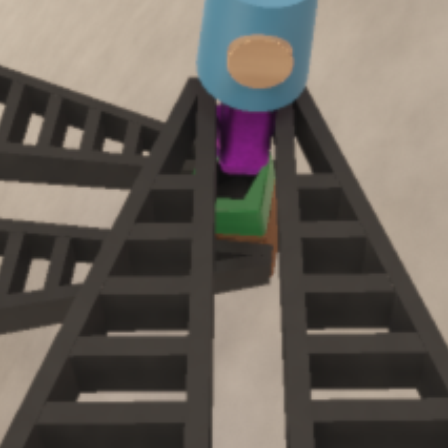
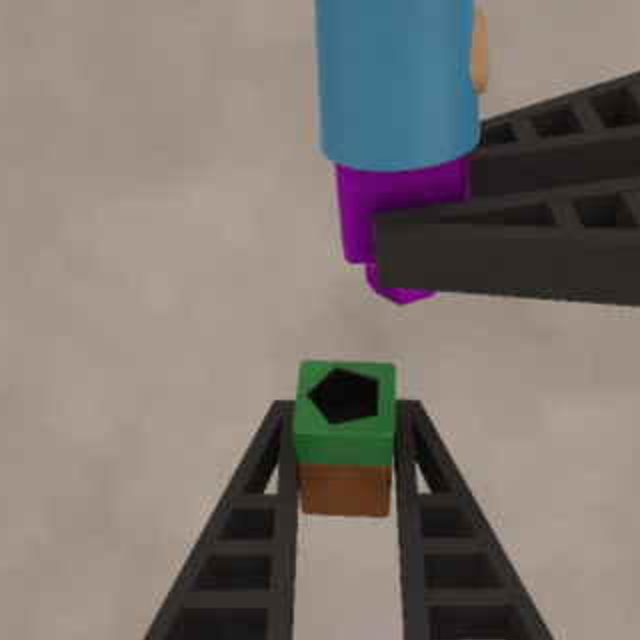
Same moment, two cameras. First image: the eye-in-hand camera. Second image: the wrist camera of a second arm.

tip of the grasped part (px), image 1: (240, 157)
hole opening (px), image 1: (228, 177)
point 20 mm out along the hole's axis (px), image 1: (212, 105)
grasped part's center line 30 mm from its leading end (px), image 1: (259, 15)
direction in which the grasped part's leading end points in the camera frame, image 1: [-0.09, 0.65, 0.75]
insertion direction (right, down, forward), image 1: [0.12, 0.61, 0.78]
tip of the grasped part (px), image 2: (405, 289)
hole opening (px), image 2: (345, 395)
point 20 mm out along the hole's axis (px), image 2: (343, 296)
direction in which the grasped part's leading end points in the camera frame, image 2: [0.07, 0.72, 0.69]
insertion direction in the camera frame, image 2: [0.00, 0.56, 0.83]
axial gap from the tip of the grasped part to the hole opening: 16.4 mm
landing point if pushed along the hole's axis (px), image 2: (401, 369)
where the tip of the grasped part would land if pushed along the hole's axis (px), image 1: (251, 215)
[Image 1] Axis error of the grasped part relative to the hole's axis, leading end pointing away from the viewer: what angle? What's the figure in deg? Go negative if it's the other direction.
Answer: -1
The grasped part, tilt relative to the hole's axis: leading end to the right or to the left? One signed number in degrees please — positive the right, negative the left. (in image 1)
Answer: -13
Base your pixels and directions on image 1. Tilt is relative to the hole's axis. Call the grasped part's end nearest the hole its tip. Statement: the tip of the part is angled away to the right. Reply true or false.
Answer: false
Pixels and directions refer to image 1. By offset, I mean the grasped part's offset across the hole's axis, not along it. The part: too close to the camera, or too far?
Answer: Too close
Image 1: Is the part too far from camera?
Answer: No
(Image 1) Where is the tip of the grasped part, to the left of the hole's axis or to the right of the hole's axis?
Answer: right
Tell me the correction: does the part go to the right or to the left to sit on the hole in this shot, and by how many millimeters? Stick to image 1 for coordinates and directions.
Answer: To the left, 2.7 millimeters
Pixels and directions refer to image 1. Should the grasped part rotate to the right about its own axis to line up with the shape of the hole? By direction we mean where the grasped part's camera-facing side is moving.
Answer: no
